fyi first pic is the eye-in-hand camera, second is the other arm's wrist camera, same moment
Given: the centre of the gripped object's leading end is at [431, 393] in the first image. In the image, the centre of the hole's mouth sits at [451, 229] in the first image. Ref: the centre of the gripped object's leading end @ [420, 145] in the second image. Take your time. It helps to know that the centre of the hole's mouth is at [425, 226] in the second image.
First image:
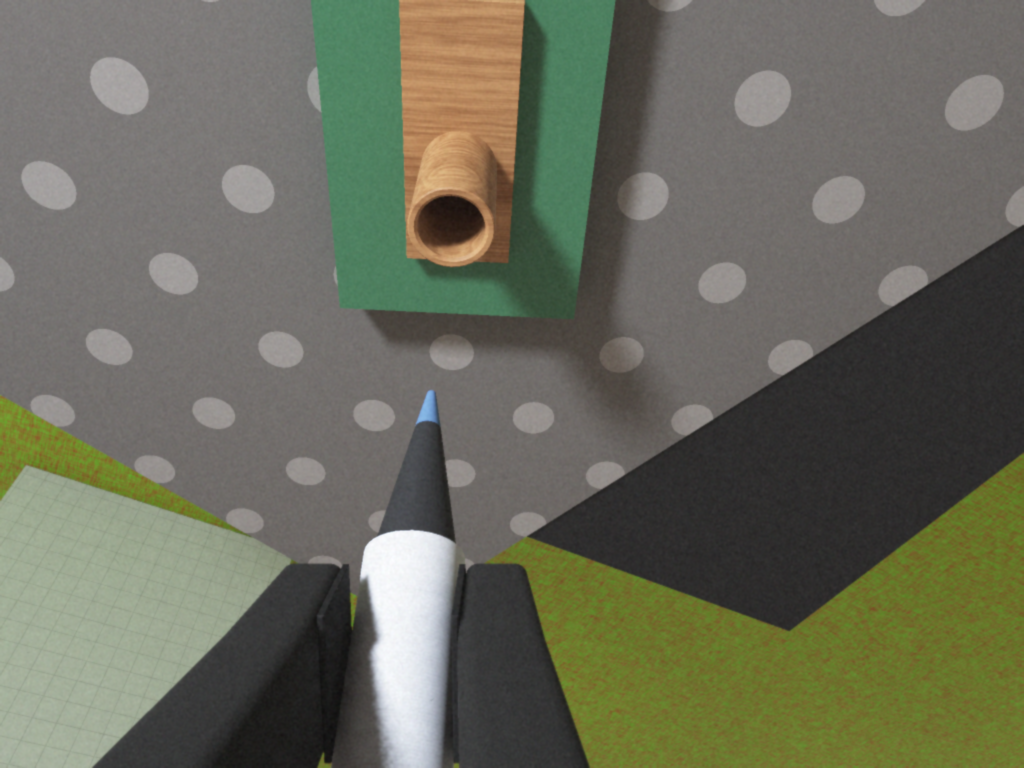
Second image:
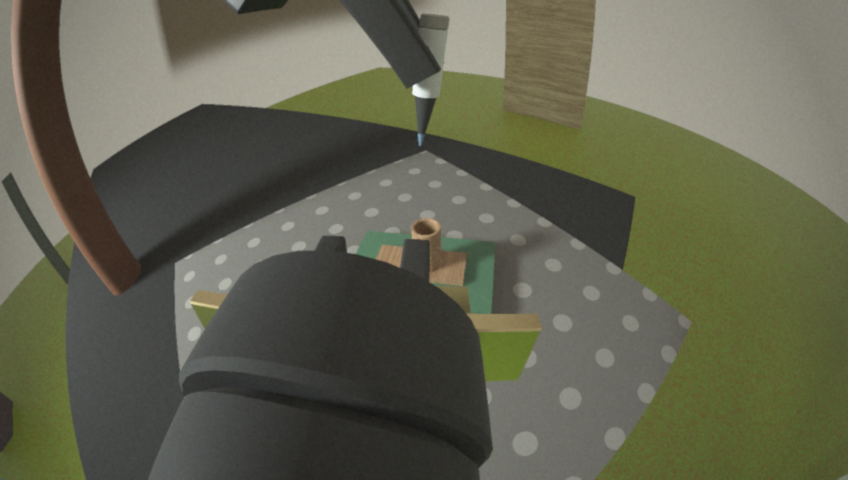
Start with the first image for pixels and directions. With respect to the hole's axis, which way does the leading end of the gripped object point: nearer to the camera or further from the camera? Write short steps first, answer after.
If it were straight, the gripped object would be seen about 40° from end-on
It's seen about 49° from end-on
Its back end leans 49 - 40 = 9° further from the camera, so its leading end points nearer to the camera
Final answer: nearer
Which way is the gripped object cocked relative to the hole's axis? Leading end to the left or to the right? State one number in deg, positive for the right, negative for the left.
-1
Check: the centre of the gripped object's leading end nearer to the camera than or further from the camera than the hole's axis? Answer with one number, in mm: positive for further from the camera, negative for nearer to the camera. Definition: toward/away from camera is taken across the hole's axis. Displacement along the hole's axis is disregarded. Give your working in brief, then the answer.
The first image: leading end at [431, 393], hole at [451, 229]
The second image: leading end at [420, 145], hole at [425, 226]
Let g be the gap along the axis, d the offset away from the first image's camera, and s the offset to the right in the first image
s ≈ 0.5 mm
In the first image it looks 32.1 mm out along the axis: 0.46 g + 0.89 d = 32.1
In the second image it looks 55.0 mm out along the axis: 0.78 g - 0.21 d + 0.6 s = 55.0
Solving: g = 70.1 mm, d = -0.2 mm
Final answer: -0.2
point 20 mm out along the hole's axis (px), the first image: [446, 265]
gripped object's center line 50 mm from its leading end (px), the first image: [406, 638]
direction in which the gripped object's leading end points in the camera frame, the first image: [0.01, -0.73, 0.68]
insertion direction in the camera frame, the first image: [0.00, -0.61, 0.79]
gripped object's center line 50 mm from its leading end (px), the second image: [428, 73]
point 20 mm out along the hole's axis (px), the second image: [424, 206]
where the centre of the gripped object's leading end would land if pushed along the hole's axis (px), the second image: [425, 226]
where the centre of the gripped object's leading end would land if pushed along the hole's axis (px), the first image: [453, 228]
